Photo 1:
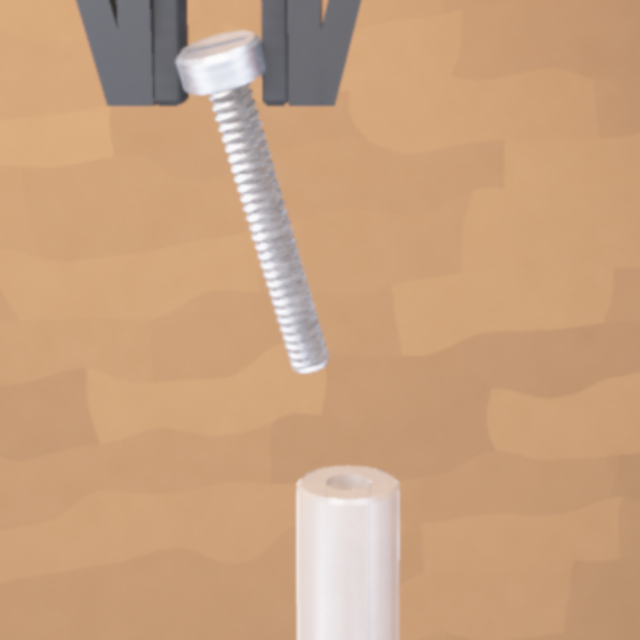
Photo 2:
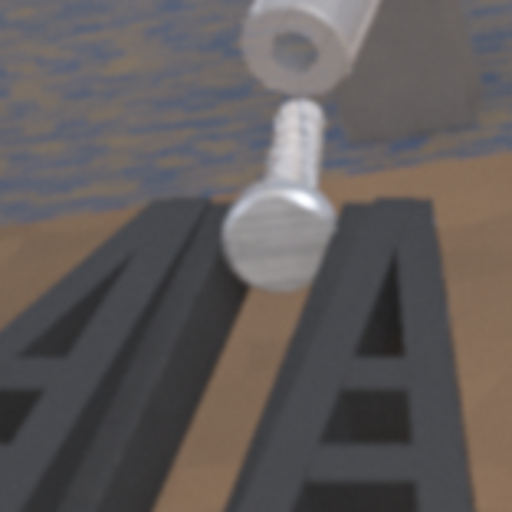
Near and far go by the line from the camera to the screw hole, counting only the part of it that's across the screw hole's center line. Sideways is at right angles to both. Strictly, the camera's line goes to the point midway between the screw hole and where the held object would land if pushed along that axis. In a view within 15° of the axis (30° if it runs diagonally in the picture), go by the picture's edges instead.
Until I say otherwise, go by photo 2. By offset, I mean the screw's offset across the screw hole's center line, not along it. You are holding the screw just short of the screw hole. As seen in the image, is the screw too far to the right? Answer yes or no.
Yes
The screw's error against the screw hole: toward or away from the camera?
Toward
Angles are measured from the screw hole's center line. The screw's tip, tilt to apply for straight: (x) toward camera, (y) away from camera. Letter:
x
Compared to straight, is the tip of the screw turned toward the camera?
No
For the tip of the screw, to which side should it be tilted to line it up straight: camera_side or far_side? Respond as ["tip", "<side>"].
["tip", "camera_side"]
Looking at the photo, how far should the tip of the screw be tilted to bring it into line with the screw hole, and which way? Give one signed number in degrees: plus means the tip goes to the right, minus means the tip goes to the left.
3°
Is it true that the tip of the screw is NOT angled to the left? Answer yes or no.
no
